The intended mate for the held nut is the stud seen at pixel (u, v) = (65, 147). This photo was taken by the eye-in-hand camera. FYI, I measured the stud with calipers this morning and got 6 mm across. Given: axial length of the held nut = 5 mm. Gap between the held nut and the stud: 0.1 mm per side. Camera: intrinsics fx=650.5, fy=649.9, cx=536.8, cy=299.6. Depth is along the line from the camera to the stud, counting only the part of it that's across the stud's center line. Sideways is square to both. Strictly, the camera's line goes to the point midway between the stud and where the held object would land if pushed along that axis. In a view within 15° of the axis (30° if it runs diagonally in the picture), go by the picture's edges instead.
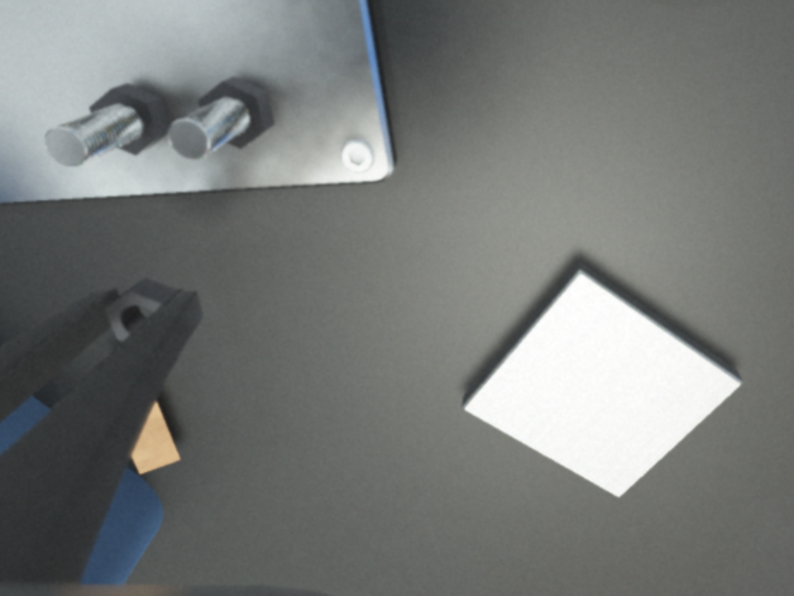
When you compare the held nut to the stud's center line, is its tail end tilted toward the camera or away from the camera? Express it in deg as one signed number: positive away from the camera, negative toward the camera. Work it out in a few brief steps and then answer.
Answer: If it were straight, the held nut would be seen about 40° from end-on
It's seen about 41° from end-on
Its tail end leans 41 - 40 = 1° away from the camera, so its leading end points toward the camera
=> 1
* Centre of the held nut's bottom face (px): (158, 307)
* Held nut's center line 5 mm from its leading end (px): (141, 322)
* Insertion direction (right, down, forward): [-0.01, -0.47, 0.88]
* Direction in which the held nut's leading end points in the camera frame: [0.00, -0.47, 0.88]

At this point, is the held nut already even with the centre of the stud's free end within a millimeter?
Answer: Yes
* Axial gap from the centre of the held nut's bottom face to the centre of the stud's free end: 0.2 mm
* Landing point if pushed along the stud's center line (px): (158, 306)
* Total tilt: 1 degree
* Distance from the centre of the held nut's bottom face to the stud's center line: 26.9 mm
